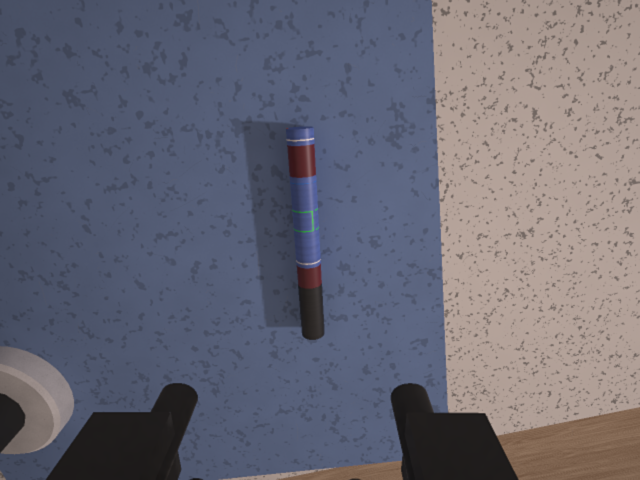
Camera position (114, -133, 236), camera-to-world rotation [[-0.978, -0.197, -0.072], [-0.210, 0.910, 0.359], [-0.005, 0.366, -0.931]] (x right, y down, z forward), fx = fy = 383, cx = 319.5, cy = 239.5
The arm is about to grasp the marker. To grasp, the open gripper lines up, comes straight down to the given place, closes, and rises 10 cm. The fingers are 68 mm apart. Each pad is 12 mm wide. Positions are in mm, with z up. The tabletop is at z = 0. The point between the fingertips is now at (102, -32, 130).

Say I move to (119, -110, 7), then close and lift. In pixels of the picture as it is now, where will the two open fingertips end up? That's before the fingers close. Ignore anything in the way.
(246, 129) and (363, 129)

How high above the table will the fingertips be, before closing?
7 mm

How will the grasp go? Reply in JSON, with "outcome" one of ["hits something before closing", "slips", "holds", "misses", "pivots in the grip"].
{"outcome": "holds"}
